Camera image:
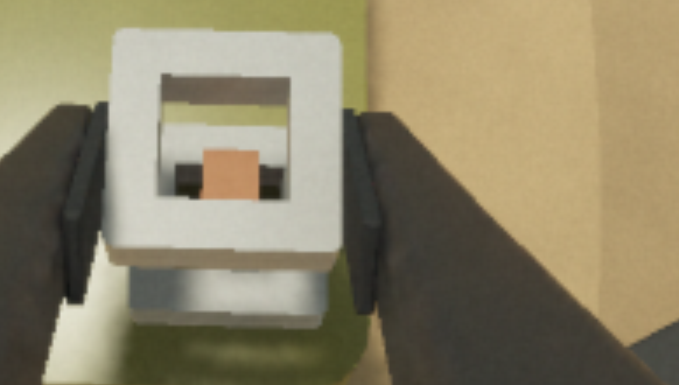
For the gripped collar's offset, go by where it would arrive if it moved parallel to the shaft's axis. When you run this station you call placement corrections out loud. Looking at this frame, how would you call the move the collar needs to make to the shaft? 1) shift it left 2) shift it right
2
